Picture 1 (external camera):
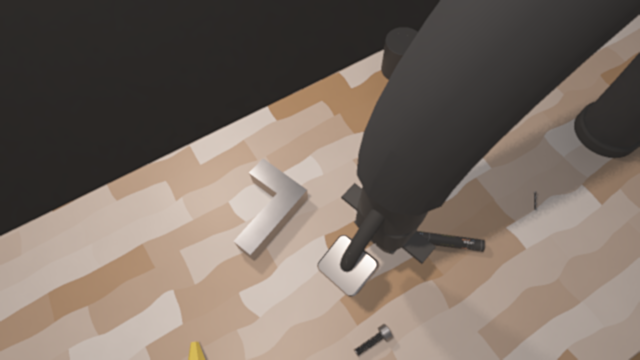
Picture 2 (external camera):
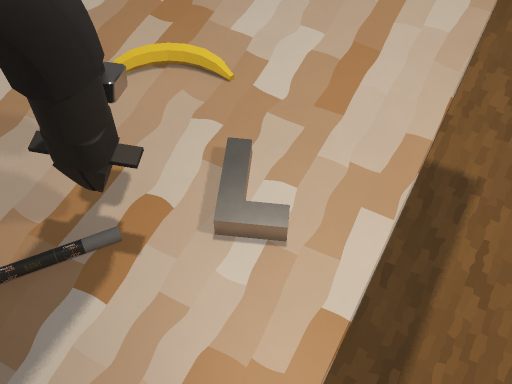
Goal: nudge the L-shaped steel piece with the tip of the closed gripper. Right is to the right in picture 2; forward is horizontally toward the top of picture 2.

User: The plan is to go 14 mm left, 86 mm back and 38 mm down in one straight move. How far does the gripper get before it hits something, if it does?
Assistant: All the way
